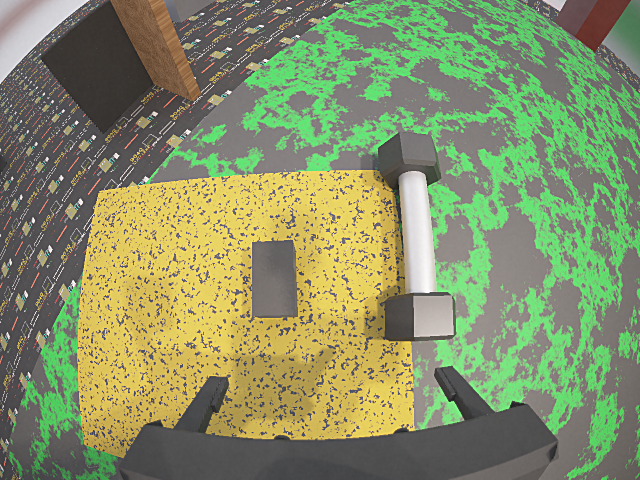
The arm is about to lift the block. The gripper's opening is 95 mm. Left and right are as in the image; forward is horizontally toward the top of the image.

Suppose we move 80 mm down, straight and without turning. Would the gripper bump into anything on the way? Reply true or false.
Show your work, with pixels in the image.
Path of the gripper's tip: (333, 381) to (327, 364)
Height above the table: 102 mm to 22 mm
Nothing is in the way.
Answer: false

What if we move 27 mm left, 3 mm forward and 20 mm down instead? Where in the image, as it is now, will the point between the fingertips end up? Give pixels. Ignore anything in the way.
(279, 369)

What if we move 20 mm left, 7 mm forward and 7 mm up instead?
(286, 366)

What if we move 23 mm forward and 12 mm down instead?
(331, 330)

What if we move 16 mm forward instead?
(333, 346)
